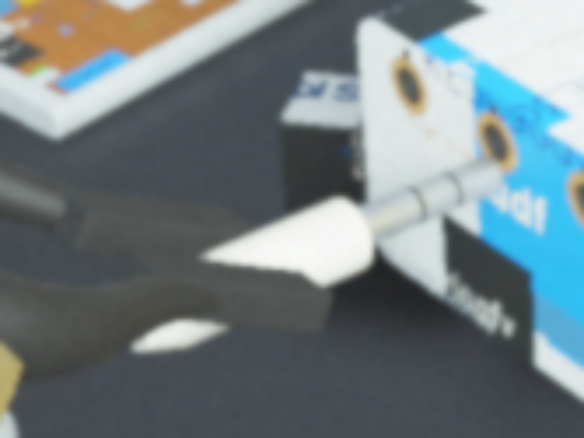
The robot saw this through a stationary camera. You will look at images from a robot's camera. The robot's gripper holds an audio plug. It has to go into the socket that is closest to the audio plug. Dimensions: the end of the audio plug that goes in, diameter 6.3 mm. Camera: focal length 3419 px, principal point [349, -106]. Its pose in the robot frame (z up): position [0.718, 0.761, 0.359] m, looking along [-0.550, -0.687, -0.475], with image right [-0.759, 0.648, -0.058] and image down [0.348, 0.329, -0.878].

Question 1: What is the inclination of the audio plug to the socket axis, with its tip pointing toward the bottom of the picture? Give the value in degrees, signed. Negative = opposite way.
1
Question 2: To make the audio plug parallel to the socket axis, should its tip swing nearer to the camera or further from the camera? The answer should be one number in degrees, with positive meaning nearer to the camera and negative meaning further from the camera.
4
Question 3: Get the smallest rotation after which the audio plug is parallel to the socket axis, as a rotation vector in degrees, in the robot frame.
[0, 4, -3]
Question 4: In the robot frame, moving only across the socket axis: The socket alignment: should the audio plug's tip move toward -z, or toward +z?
+z
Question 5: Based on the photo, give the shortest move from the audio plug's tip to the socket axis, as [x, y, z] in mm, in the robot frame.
[0.0, -0.2, 4.9]
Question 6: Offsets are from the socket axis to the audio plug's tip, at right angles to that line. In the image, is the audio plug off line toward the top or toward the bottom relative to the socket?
Toward the bottom
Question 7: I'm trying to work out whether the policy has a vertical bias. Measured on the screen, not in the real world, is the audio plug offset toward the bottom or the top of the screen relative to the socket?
Bottom
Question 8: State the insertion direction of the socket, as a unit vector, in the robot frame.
[-1.00, 0.07, 0.00]
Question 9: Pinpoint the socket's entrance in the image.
[496, 142]
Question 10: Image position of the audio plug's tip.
[493, 171]
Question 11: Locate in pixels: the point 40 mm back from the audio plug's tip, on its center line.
[296, 256]
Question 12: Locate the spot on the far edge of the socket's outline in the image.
[486, 147]
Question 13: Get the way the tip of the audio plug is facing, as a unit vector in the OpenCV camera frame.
[0.78, -0.28, 0.56]
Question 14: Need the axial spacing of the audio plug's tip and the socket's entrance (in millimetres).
1.0 mm
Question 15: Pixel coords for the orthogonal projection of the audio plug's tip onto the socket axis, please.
[491, 145]
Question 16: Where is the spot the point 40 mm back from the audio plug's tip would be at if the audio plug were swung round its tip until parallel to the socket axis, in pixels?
[290, 266]
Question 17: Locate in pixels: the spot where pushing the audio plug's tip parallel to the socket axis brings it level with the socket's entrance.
[498, 169]
